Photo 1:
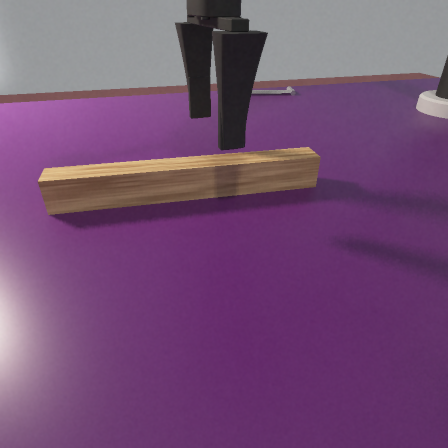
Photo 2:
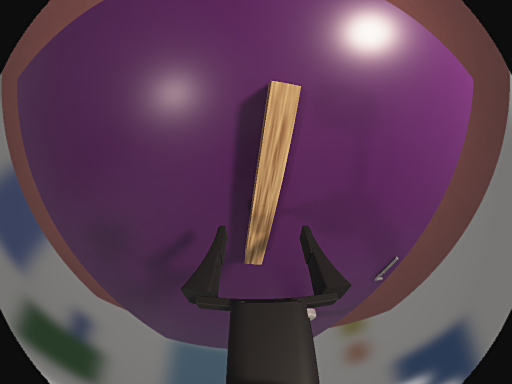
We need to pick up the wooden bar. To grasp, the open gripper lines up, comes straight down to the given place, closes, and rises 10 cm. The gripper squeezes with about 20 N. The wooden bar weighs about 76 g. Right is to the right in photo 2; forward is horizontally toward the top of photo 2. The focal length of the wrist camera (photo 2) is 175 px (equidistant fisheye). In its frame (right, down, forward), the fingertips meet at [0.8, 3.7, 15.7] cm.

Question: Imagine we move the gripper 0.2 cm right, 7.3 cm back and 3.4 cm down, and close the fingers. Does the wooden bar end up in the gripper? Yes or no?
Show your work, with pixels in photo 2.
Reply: Open fingertips: [237, 253] and [288, 253]
Their height above the table: 1.6 cm
Way in: clear.
The fingers overlap it by 1.0 cm from their tips.
Width at the pads: 2.3 cm
Once gripped, the pads press on it head-on.
Weight: about 76 g
Center of mass: [265, 192], 9.4 cm horizontally from the middle of where it's gripped
The pads can hold that.
Answer: Yes

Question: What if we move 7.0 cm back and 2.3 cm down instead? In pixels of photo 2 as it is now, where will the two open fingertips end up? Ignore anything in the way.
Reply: [234, 258] and [288, 257]
